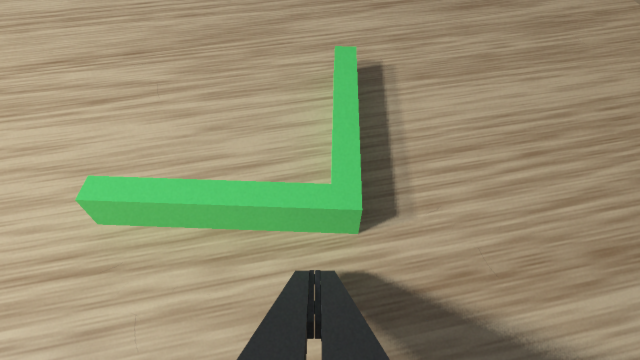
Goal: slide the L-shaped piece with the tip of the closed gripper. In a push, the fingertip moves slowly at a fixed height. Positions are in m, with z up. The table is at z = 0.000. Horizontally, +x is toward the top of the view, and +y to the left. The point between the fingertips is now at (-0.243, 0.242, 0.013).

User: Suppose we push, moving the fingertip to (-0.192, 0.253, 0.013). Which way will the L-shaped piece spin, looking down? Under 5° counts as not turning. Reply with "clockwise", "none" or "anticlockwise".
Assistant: none

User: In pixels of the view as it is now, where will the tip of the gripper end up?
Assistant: (295, 184)
